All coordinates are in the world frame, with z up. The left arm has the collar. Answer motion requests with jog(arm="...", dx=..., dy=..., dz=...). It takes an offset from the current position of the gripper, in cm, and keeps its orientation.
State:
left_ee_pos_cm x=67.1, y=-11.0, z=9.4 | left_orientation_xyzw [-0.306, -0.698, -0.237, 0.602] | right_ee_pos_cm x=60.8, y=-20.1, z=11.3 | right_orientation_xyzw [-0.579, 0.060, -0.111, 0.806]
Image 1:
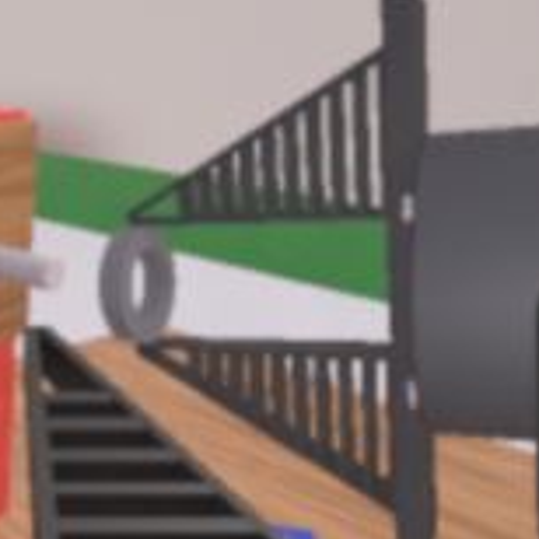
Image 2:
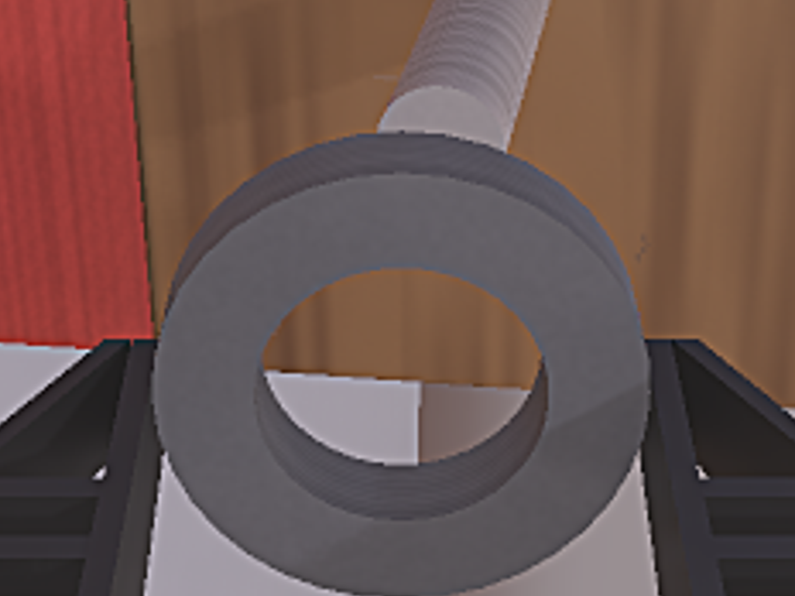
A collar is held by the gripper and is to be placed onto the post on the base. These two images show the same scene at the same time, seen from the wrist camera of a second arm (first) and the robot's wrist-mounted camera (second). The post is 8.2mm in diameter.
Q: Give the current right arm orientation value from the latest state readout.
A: [-0.579, 0.060, -0.111, 0.806]
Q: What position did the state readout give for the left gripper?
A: x=67.1, y=-11.0, z=9.4
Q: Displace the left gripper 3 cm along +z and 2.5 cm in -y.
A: jog(arm="left", dx=0.0, dy=-2.5, dz=3.0)
